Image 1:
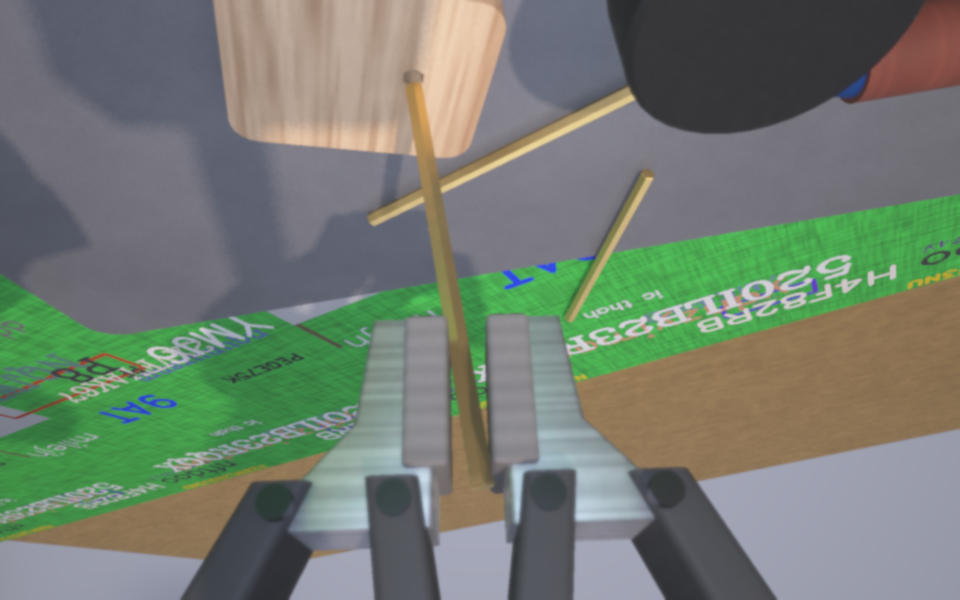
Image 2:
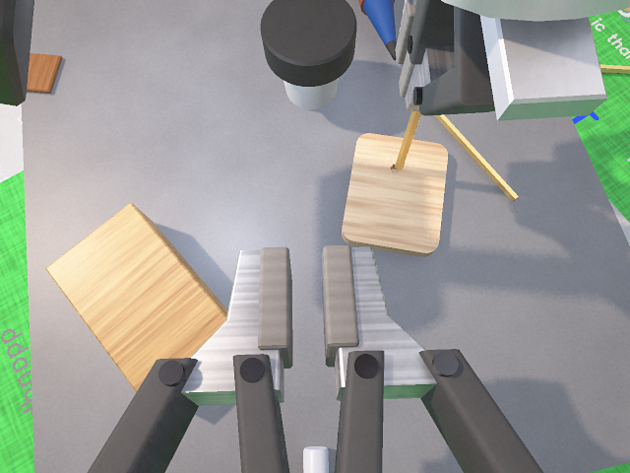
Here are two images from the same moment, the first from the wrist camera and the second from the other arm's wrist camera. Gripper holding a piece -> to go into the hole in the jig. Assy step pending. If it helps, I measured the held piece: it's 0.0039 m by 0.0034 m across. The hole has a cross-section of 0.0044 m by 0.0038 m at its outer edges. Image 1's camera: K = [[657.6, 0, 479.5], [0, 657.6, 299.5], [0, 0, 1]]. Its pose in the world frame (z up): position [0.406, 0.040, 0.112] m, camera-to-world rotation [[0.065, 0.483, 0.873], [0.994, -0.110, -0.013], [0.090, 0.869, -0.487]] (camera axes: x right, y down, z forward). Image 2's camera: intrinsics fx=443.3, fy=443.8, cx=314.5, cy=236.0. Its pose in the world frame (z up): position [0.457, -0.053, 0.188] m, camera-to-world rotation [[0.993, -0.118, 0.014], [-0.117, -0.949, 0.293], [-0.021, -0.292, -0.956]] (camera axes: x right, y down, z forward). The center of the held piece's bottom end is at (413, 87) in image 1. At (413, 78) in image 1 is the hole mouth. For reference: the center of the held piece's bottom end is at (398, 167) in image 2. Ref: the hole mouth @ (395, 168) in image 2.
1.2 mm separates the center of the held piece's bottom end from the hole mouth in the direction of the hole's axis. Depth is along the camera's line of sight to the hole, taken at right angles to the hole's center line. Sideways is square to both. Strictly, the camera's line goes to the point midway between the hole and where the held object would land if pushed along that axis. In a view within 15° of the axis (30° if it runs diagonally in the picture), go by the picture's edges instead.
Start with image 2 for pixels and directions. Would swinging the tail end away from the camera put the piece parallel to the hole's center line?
No
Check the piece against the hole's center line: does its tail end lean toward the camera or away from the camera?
Away
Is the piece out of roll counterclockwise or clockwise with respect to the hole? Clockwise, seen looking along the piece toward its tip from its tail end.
Counterclockwise
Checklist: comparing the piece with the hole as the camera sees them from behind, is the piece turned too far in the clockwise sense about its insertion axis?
No
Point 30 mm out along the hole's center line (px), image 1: (420, 196)
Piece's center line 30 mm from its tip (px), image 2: (412, 126)
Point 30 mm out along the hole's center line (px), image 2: (407, 133)
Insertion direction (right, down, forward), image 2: [0.02, 0.29, 0.96]
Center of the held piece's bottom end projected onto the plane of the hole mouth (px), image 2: (398, 168)
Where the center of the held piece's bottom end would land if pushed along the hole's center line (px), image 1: (413, 83)
